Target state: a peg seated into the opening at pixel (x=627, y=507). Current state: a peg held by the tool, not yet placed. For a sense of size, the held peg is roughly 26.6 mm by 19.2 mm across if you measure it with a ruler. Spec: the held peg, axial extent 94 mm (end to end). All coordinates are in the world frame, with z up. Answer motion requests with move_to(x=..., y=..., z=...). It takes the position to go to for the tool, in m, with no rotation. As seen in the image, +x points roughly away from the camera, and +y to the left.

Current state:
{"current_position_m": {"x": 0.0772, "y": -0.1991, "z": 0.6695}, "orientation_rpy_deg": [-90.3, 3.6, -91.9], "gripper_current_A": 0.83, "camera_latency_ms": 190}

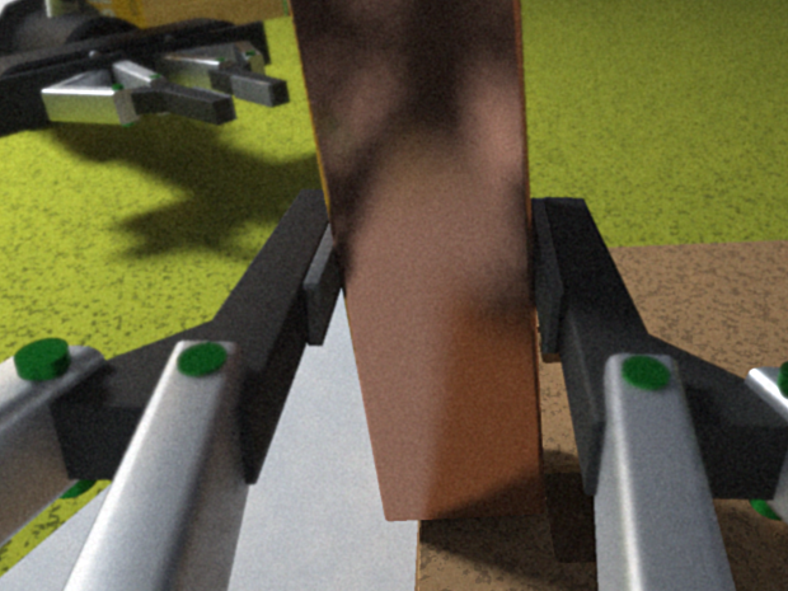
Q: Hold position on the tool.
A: move_to(x=0.0772, y=-0.1991, z=0.6695)
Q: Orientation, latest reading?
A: [-90.3, 3.6, -91.9]
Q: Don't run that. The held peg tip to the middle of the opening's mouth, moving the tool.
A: move_to(x=0.0709, y=-0.2262, z=0.6663)
